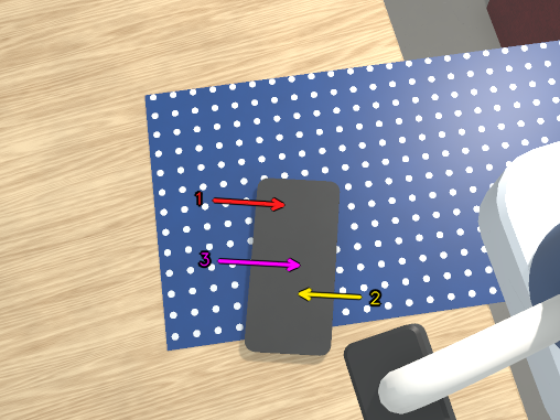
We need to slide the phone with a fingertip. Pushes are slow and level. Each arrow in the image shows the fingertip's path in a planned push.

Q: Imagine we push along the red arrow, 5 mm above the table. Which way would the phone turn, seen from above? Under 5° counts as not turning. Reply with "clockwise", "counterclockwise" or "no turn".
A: clockwise
